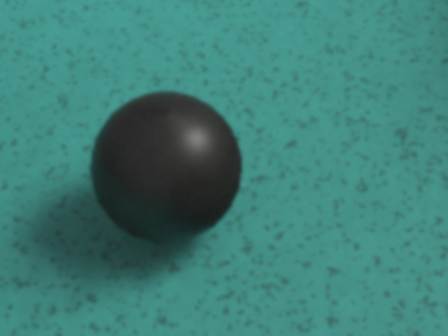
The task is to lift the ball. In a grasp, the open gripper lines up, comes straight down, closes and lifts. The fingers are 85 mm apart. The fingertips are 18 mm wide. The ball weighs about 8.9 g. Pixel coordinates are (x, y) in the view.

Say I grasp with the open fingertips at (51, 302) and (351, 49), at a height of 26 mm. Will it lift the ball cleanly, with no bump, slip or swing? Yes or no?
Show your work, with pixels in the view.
Way in: clear.
The fingers overlap it by 3 mm from their tips.
They meet a corner or a slope.
That's too steep for friction to hold.
Answer: No
